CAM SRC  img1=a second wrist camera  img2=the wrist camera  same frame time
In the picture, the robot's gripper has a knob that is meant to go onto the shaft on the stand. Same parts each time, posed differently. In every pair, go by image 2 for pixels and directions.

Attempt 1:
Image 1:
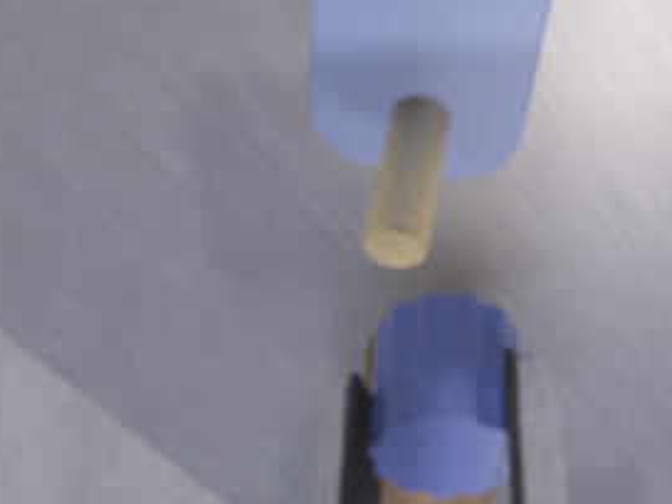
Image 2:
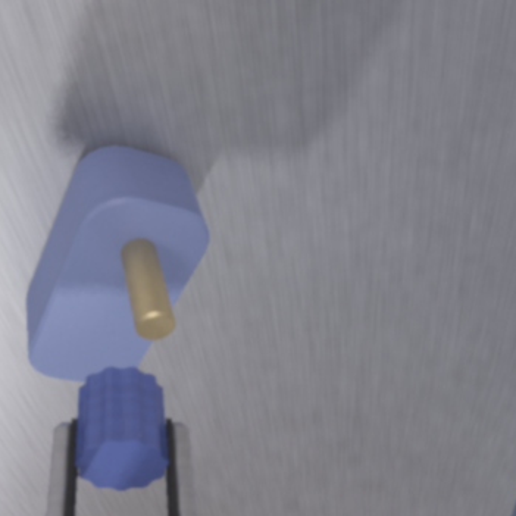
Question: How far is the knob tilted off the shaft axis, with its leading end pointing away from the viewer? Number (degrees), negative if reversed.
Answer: +1
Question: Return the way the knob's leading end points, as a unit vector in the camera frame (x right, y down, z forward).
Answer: [-0.01, -0.68, 0.73]

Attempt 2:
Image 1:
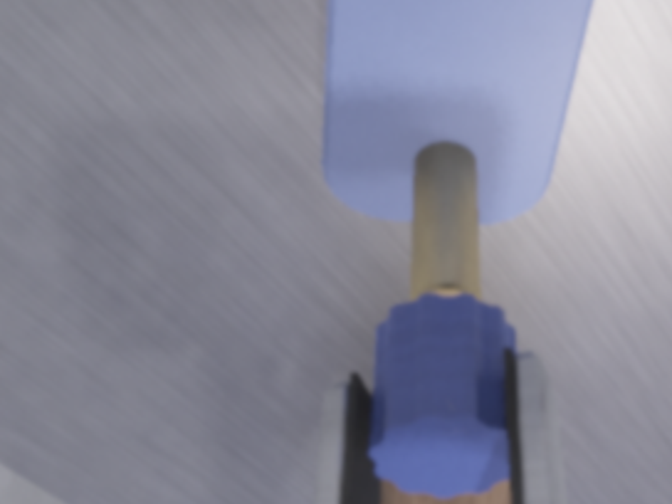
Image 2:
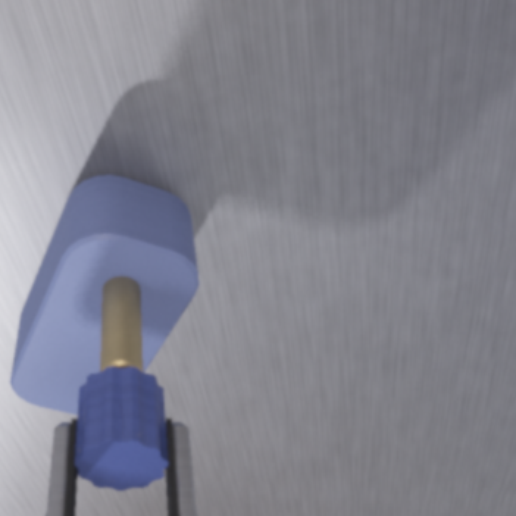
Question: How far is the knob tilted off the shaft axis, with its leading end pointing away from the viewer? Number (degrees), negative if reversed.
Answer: 0
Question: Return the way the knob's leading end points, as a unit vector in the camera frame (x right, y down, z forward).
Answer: [0.00, -0.68, 0.73]
